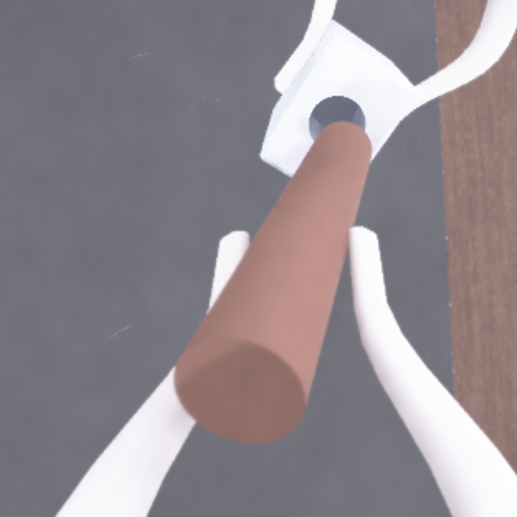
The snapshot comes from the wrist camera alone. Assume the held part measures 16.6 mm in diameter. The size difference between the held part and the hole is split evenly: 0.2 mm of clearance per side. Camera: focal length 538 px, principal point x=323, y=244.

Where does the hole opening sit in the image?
x=337, y=124

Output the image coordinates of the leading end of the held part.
x=343, y=150

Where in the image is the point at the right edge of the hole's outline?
x=365, y=119

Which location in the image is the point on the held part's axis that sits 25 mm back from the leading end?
x=330, y=180

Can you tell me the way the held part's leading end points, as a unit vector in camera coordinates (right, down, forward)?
[0.16, -0.45, 0.88]

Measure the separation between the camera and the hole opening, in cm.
16.2 cm

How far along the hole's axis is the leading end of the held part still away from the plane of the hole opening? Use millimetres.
Hard to tell when looking along the axis: roughly 0 to 15 mm. A side view would help.

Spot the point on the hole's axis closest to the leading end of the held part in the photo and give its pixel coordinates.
x=338, y=132

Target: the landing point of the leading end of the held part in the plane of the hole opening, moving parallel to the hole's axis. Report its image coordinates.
x=341, y=141

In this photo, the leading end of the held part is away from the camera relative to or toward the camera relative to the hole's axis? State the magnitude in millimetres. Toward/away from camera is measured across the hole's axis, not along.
Away, 5.2 mm

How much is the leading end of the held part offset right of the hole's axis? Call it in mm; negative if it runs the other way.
0.5
